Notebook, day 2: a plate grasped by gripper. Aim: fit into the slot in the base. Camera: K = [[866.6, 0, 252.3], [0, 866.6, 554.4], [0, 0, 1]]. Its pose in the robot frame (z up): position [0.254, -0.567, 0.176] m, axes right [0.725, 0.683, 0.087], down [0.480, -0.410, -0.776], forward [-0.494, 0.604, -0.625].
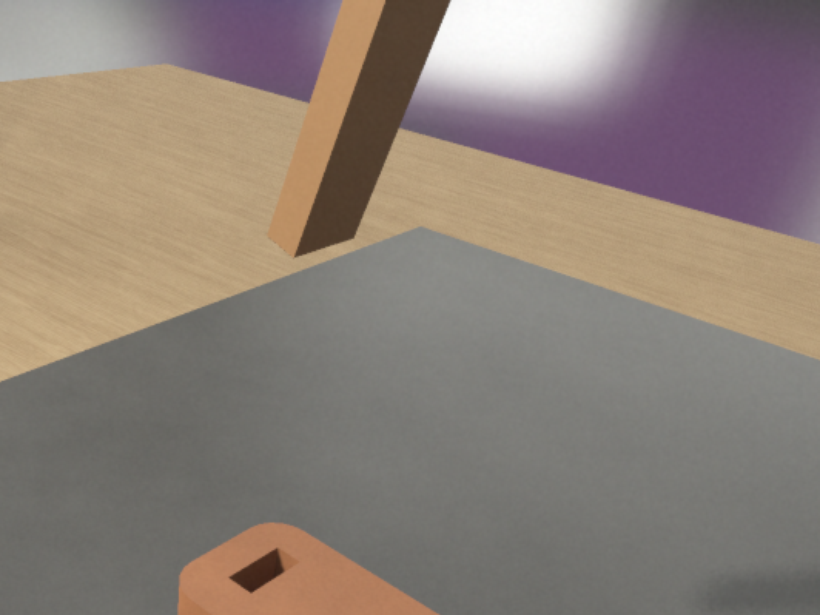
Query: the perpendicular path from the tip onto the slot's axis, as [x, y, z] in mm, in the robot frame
[0.0, -1.5, 0.0]
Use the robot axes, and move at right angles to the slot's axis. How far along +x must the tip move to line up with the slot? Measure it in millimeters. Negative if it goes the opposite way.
0.0
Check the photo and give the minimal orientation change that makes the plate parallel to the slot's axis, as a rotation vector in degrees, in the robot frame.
[-1, -16, 0]
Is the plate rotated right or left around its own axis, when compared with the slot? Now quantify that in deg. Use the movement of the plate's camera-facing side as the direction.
0.4 degrees left
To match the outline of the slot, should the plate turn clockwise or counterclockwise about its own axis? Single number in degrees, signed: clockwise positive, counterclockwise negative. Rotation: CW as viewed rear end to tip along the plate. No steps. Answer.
-0.4
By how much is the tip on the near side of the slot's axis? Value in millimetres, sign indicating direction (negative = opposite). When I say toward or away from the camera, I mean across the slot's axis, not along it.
-1.2
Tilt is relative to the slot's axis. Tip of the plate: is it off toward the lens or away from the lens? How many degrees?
Away from the lens, 10.9°
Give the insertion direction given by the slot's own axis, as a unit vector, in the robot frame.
[0.00, 0.00, -1.00]
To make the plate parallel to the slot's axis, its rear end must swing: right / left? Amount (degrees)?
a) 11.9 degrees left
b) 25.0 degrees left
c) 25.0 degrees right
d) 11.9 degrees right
a
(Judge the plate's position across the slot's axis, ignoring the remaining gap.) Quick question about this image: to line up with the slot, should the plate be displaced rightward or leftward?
It should be displaced leftward.
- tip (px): (311, 238)
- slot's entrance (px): (264, 569)
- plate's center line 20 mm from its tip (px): (350, 131)
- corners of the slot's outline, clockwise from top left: (228, 577), (277, 547), (300, 562), (251, 593)
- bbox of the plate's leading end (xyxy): [266, 218, 353, 259]
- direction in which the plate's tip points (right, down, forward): [-0.27, 0.61, 0.75]
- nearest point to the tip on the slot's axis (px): (306, 239)
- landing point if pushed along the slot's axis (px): (268, 566)
